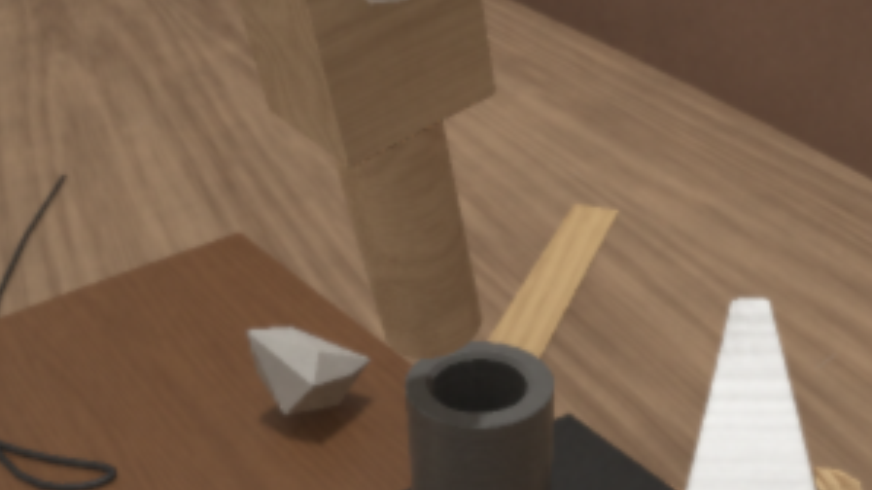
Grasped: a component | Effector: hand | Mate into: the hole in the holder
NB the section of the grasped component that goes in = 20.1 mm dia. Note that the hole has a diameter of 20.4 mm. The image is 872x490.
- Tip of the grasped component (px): (433, 323)
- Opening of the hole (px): (479, 380)
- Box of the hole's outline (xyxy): [431, 354, 527, 409]
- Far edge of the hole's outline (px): (478, 354)
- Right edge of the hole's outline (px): (527, 379)
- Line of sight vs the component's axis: 49°
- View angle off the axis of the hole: 55°
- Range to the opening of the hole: 21.7 cm
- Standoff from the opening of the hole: 16.4 mm
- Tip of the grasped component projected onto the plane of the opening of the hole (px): (435, 390)

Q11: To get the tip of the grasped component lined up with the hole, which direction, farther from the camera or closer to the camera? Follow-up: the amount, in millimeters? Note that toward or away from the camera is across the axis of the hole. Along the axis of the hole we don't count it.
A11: 3.0 mm farther

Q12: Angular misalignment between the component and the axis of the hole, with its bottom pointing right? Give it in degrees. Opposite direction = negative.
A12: 9

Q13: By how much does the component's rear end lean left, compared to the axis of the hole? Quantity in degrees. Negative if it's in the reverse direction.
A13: 9

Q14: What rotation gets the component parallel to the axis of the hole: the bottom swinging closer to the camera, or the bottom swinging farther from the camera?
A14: Closer

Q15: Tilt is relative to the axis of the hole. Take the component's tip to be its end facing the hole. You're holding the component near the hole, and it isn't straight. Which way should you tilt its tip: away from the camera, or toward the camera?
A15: toward
